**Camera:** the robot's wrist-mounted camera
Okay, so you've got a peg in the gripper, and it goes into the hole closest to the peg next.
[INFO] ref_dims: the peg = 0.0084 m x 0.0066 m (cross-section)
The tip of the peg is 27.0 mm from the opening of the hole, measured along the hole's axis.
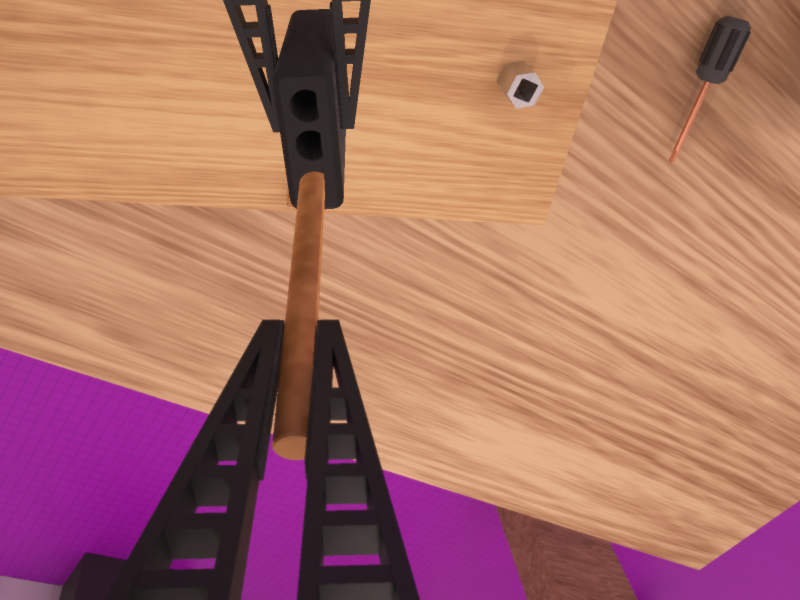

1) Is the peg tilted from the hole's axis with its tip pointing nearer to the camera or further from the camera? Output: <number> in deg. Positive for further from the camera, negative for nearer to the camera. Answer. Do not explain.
-5
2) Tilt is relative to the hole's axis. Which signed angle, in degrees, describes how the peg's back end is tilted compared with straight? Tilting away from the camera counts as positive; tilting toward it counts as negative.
+5°
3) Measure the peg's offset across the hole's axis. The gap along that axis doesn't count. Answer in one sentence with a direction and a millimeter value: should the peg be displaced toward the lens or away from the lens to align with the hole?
It should be displaced 1.8 mm away from the lens.
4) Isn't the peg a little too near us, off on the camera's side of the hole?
Yes
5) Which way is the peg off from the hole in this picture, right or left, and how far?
Right, 2.4 mm
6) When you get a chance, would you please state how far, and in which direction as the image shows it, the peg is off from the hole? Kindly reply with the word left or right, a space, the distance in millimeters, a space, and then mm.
right 2.4 mm
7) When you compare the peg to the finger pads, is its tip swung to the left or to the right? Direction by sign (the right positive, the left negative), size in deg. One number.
-1
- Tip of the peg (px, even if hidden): (315,184)
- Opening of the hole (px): (311,145)
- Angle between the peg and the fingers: 9°
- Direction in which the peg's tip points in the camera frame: [-0.05, -0.69, 0.72]
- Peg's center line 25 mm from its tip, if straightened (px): (310,234)
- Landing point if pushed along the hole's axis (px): (320,141)
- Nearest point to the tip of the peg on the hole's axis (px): (305,189)
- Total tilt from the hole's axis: 6°
